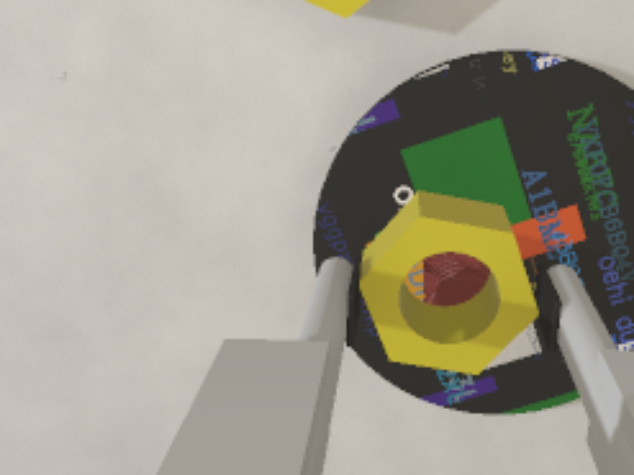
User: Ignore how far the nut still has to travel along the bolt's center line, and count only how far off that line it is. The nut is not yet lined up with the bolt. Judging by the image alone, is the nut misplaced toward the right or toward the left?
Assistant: Toward the left

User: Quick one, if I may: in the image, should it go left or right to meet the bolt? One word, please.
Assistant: right

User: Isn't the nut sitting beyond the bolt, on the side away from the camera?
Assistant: No
